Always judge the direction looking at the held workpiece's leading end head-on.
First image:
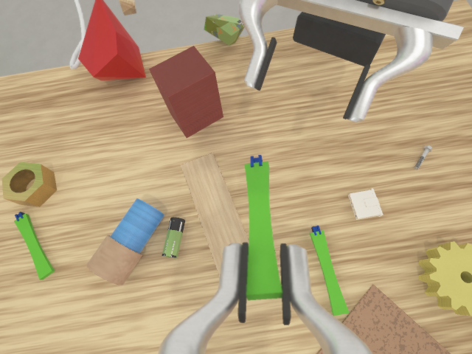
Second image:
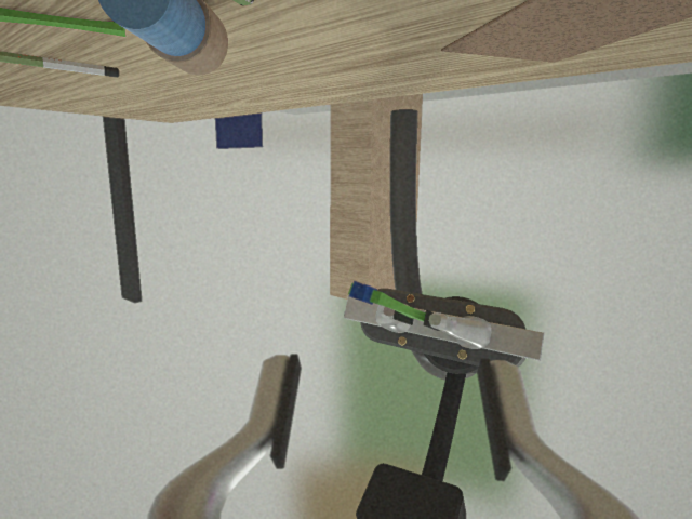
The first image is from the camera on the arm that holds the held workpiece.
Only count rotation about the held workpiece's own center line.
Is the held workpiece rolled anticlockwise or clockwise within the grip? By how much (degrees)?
Clockwise, 7 degrees
